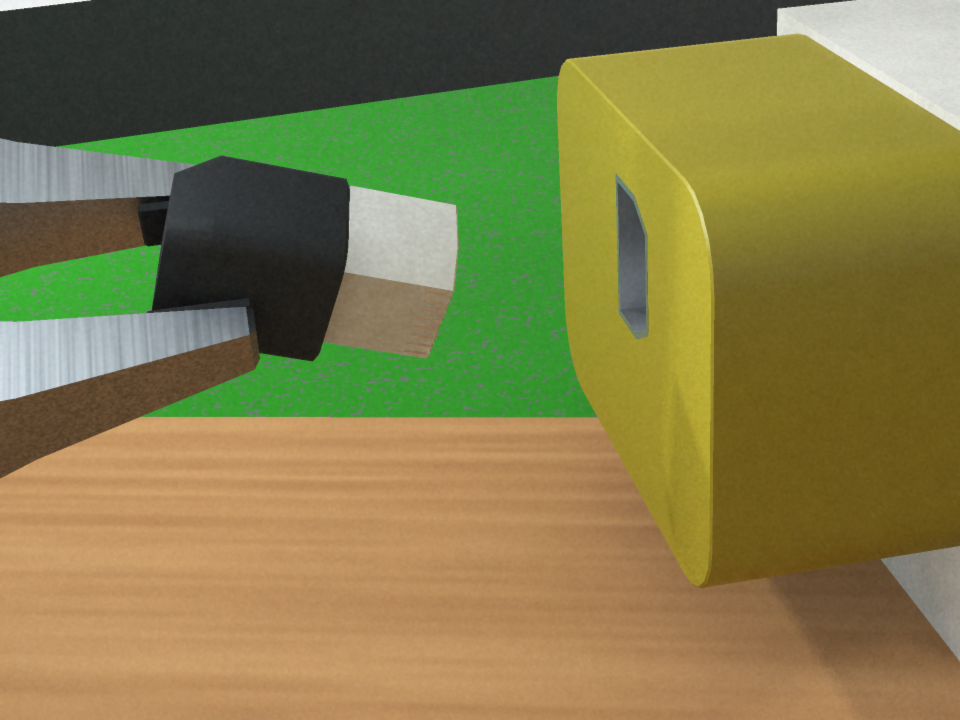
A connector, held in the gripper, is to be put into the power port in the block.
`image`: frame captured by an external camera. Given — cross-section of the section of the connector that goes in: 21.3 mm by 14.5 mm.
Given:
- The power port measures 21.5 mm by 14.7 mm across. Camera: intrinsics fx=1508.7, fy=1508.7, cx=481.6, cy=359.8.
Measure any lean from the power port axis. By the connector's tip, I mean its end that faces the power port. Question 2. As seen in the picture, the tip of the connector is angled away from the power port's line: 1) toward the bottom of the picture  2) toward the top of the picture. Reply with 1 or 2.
1
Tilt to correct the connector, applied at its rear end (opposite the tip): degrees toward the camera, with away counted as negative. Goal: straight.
-5°
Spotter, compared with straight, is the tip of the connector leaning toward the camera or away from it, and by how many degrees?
Away from the camera, 5°
